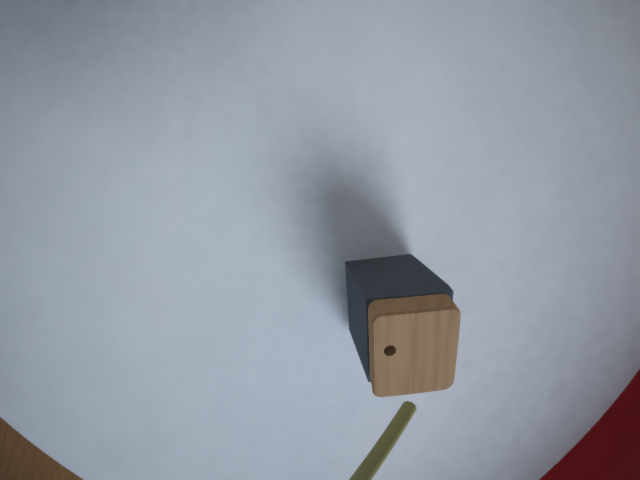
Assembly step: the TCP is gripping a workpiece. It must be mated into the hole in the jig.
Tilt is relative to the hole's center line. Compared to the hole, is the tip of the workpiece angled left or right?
Right.
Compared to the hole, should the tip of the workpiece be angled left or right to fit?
Left.
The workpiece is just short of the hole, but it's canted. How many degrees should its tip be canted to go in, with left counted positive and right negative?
+32.1°
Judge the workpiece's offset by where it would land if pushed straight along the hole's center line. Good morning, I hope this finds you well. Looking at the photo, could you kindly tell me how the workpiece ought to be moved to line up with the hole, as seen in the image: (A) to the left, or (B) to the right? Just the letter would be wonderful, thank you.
A
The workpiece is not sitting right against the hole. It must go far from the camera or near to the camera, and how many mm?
Far from the camera, by 2.5 mm.
